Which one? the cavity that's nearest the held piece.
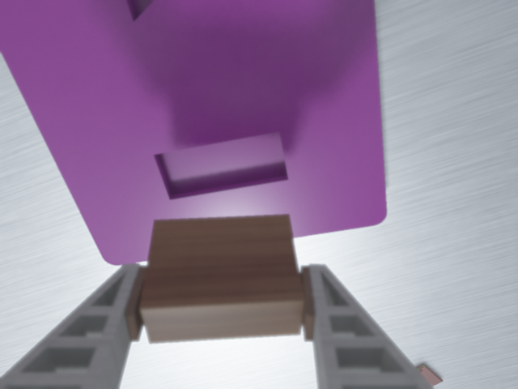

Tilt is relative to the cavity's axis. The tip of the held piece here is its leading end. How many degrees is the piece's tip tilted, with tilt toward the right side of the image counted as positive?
-5°
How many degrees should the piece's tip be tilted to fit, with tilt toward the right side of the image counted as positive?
5°
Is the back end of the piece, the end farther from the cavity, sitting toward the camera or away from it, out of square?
Away from it
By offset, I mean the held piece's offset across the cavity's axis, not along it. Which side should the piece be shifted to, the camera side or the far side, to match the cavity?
The camera side, 7.8 mm.
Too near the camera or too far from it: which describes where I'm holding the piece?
Too far from it.
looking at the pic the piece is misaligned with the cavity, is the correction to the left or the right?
to the left
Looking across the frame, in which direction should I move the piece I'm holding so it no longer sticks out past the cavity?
To the left.
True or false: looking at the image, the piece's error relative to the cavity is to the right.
True
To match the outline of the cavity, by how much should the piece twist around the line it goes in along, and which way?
Anticlockwise, 11°.
